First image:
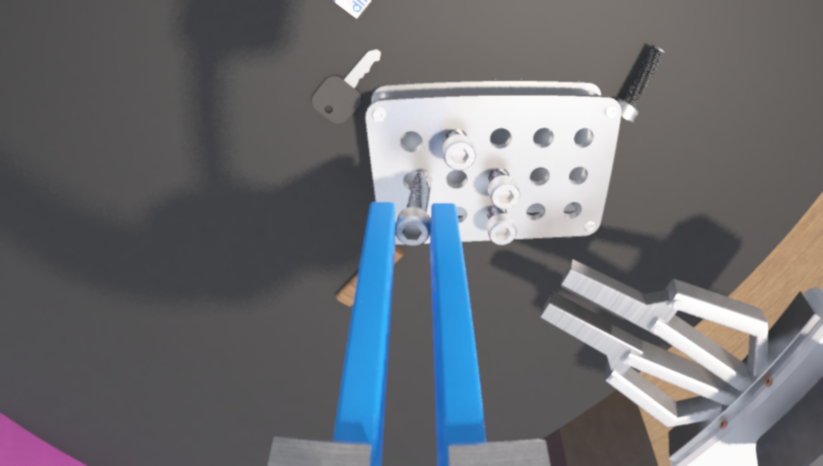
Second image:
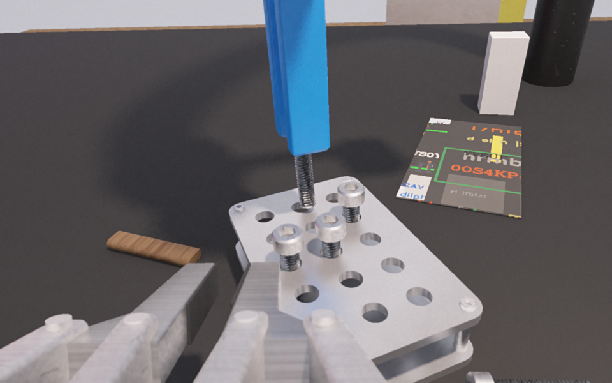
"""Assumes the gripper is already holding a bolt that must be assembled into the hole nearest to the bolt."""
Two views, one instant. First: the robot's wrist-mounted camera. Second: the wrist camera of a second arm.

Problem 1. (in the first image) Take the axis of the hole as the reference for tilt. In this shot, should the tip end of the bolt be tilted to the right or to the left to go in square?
It should be tilted to the left.

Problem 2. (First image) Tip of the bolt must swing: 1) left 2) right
1

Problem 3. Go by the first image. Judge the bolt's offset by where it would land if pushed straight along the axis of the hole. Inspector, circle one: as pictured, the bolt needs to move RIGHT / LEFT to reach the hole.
Left

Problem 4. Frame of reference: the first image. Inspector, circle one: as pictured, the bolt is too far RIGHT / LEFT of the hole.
Right

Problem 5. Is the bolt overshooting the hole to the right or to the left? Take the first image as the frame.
right

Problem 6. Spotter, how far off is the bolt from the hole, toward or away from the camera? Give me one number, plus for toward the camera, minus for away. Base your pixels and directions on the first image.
+2.6 mm

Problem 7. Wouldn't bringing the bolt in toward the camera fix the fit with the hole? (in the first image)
No
